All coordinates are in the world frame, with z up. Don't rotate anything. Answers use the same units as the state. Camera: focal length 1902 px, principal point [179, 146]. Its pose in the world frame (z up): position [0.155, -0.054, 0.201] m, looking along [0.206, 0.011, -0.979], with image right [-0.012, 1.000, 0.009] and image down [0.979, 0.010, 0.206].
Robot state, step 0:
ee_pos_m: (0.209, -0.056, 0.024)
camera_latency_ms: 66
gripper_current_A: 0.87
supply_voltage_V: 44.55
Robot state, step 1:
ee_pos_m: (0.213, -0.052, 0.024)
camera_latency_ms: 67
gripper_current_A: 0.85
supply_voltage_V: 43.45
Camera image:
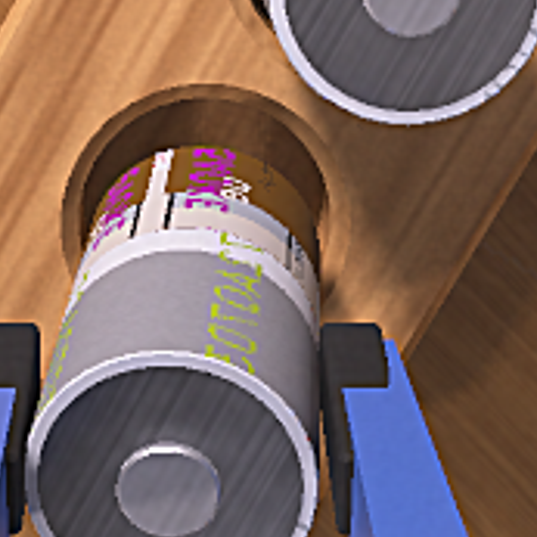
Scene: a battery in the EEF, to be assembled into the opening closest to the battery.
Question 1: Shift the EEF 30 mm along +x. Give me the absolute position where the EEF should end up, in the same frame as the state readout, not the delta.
(0.243, -0.052, 0.024)
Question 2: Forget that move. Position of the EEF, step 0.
(0.209, -0.056, 0.024)
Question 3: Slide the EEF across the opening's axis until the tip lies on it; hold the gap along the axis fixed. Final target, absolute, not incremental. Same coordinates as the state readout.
(0.211, -0.052, 0.024)
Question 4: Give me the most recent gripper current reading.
0.85 A
